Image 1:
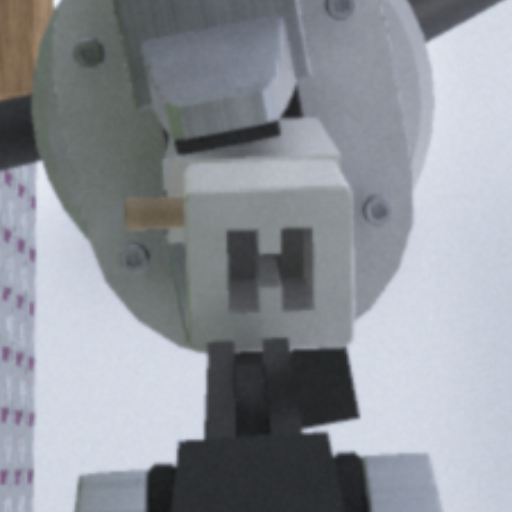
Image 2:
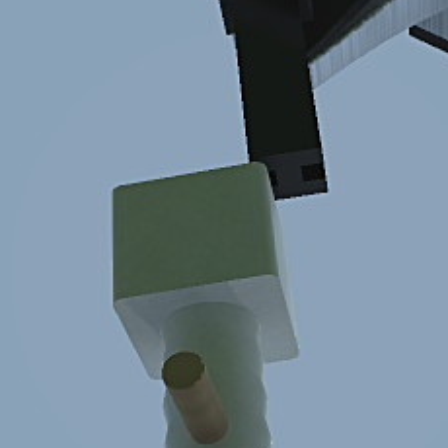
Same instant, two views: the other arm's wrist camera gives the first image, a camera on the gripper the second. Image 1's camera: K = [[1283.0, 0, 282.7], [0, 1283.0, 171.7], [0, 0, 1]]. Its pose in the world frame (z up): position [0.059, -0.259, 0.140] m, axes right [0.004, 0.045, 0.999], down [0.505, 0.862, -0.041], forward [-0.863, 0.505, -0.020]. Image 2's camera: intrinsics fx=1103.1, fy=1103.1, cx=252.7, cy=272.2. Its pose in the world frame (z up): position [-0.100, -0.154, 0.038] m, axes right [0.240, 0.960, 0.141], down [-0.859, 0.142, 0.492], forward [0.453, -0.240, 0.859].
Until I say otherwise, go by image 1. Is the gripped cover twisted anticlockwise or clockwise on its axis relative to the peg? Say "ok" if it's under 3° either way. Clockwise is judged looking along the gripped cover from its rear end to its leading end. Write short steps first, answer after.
Across its leading end, its midline runs from (186, 274) to (354, 267)
Matched to the peg, that would run from (186, 276) to (354, 265)
So it's rolled about 1° anticlockwise
Final answer: ok
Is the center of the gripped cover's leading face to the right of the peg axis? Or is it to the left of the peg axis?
right
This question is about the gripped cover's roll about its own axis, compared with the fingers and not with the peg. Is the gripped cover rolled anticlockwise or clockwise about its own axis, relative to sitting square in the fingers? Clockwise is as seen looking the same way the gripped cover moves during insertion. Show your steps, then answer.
Across its leading end, its midline runs from (186, 274) to (354, 267)
Square in the fingers, that would run from (187, 287) to (353, 254)
So it's rolled about 10° anticlockwise
Final answer: anticlockwise
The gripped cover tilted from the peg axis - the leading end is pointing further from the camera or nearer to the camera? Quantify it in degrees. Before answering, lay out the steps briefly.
Leading end at (270, 270)
50 mm back along its center line: (249, 173)
If it were straight, that would be at (257, 174)
The difference has a component of 1.7 px nearer to the camera
At about 7.33 px/mm, that's 1.7 / 7.33 = 0.2 mm
Its rear end leans asin(0.2 / 50) = 0° that way
Final answer: 0°
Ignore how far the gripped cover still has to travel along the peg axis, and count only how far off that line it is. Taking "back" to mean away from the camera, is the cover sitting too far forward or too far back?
too far forward
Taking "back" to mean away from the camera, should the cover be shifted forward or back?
back
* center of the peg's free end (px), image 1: (250, 377)
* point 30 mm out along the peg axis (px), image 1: (245, 291)
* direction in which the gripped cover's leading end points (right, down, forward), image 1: [0.07, 0.19, -0.98]
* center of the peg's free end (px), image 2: (289, 176)
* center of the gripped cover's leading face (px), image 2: (202, 219)
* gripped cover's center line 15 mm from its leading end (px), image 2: (210, 337)
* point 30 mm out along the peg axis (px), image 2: (324, 433)
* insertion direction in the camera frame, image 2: [-0.09, -0.83, 0.55]
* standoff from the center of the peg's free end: 1.9 mm
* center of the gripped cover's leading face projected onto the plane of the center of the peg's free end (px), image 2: (201, 204)
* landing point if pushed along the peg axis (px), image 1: (271, 276)
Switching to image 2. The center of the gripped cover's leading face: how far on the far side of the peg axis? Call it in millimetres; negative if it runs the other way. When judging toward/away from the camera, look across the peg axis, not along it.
+3.4
